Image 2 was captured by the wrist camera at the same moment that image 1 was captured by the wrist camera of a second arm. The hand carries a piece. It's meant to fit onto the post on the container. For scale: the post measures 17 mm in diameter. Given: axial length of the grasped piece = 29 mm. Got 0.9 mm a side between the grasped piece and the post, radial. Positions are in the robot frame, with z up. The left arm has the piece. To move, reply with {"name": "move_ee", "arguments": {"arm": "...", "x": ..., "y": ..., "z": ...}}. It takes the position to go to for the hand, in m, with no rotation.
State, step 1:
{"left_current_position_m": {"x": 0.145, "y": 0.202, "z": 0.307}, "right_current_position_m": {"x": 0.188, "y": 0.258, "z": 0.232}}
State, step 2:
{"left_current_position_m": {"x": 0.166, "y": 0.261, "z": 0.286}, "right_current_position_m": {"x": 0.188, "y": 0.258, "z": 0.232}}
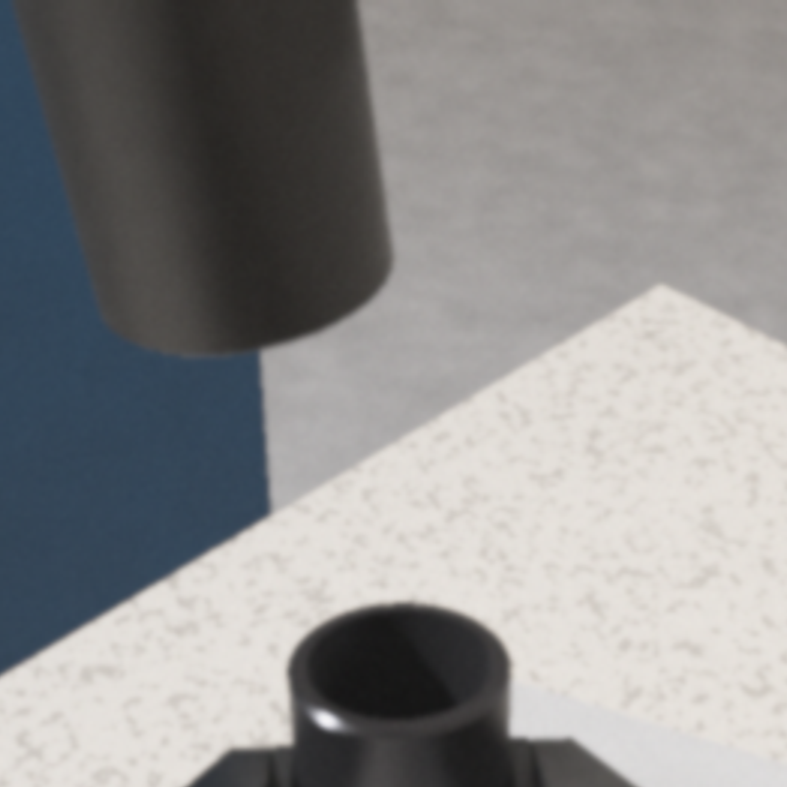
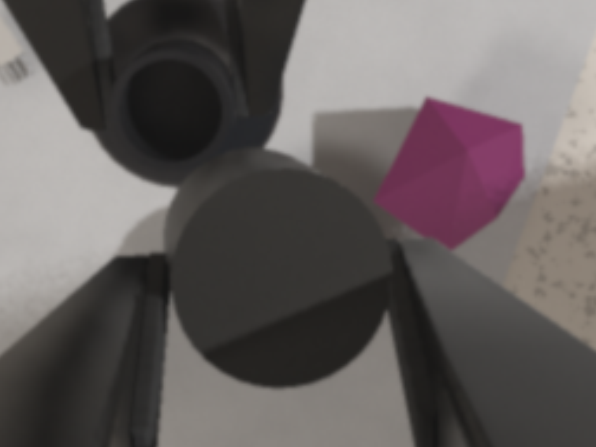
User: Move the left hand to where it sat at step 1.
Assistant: {"name": "move_ee", "arguments": {"arm": "left", "x": 0.145, "y": 0.202, "z": 0.307}}
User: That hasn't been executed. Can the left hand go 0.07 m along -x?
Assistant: {"name": "move_ee", "arguments": {"arm": "left", "x": 0.096, "y": 0.261, "z": 0.286}}
